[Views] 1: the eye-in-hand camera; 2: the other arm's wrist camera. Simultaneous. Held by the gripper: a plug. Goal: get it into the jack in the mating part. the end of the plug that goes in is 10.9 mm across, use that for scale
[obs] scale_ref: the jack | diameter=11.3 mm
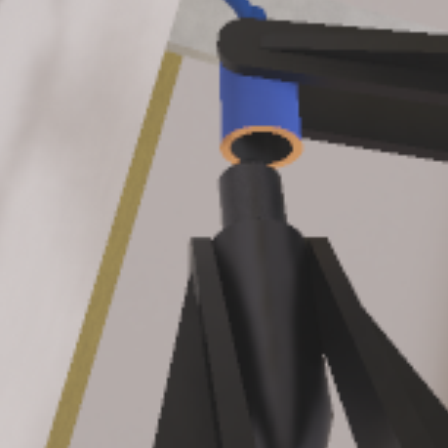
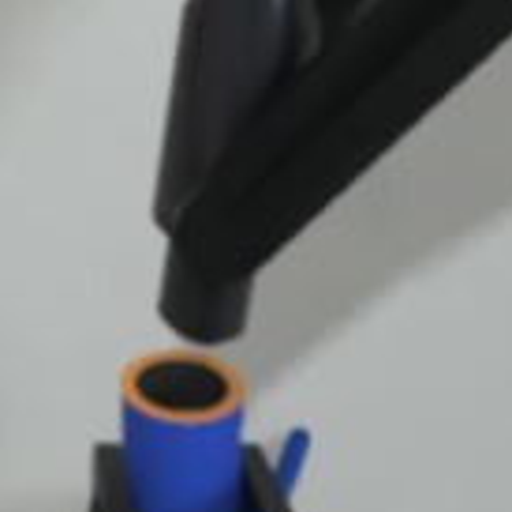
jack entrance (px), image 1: [261, 148]
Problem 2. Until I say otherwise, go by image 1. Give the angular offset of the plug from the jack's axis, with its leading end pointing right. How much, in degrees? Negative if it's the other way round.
-4
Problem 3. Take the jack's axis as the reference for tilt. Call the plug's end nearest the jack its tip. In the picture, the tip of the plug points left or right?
left
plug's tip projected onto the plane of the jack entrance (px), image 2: [199, 373]
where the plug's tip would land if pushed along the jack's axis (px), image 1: [247, 141]
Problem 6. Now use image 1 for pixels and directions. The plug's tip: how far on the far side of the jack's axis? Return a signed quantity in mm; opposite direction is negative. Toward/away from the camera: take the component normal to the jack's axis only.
-2.5
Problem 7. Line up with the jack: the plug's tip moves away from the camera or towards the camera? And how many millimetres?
away, 2.5 mm
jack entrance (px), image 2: [181, 385]
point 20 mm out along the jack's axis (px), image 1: [267, 259]
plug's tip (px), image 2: [199, 326]
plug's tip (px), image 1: [248, 173]
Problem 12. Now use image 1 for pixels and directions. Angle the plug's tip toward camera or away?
toward
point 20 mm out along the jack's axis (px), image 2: [183, 229]
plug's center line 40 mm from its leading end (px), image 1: [277, 419]
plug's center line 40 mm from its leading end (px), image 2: [251, 16]
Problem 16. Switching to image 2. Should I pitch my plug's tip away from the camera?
No.
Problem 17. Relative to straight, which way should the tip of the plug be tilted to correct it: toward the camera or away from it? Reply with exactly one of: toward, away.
toward
